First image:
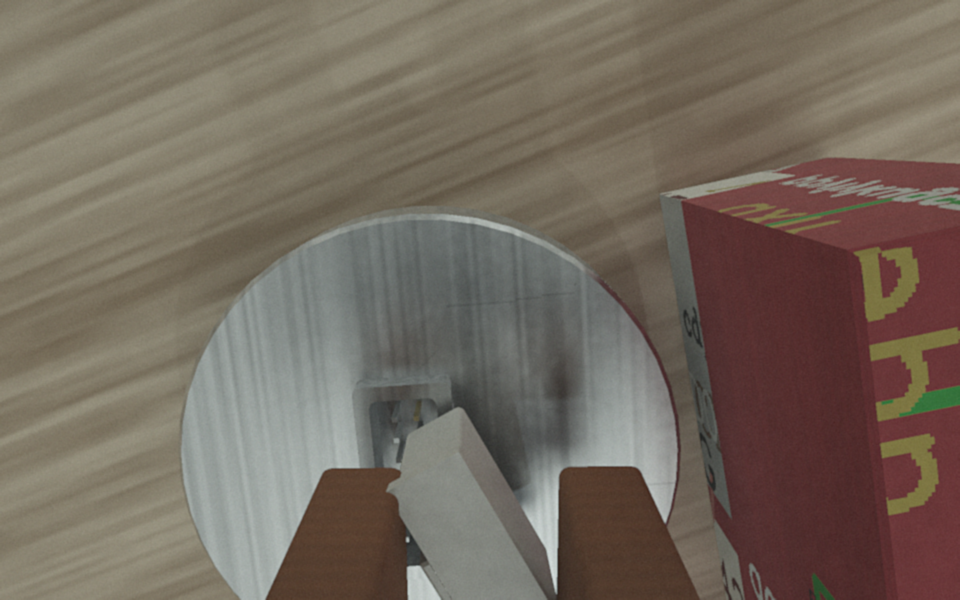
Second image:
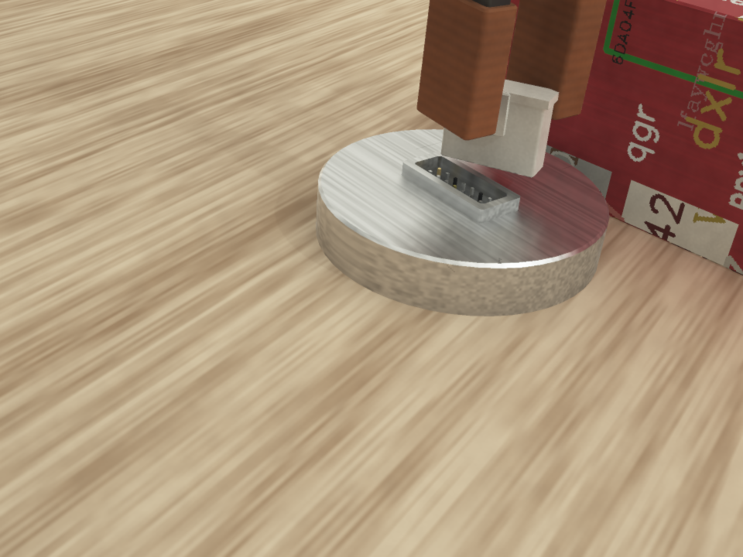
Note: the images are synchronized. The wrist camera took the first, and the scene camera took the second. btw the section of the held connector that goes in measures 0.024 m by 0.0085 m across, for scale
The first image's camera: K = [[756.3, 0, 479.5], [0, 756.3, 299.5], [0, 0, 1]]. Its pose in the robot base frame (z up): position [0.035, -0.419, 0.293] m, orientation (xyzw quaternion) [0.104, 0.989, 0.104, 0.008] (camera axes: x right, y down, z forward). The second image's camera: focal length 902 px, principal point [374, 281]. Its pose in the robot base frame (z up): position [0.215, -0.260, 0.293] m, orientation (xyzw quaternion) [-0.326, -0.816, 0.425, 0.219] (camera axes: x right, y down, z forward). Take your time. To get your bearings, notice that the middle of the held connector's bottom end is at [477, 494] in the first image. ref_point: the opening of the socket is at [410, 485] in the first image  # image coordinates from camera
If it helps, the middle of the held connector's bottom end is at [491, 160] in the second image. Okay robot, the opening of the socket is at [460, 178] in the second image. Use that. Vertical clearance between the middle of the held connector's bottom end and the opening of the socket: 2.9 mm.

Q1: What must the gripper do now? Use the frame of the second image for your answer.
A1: Tilt the held connector's rear end 2 degrees towards the camera, pivoting on its leading end. Twist it 25 degrees clockwise, as seen from its rear end. Shift the held connector 7 mm left and 6 mm towards the camera. Then push it straight in.
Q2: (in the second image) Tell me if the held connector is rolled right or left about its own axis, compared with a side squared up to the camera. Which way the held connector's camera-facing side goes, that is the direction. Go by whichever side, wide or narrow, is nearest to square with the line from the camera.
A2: left
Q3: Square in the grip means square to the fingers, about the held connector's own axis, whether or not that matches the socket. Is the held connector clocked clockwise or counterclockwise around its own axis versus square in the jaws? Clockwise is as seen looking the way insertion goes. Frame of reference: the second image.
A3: counterclockwise
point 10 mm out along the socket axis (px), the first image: [403, 521]
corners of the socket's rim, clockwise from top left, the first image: [367, 402], [436, 397], [450, 563], [385, 568]
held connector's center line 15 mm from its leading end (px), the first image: [480, 549]
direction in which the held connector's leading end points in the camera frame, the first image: [-0.02, -0.16, 0.99]
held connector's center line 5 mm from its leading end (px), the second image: [494, 141]
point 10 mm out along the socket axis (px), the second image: [465, 140]
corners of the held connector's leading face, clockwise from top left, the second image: [439, 155], [452, 144], [543, 166], [532, 178]
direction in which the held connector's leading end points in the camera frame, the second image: [-0.07, 0.86, 0.51]
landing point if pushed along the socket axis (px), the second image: [489, 171]
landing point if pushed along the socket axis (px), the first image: [477, 485]
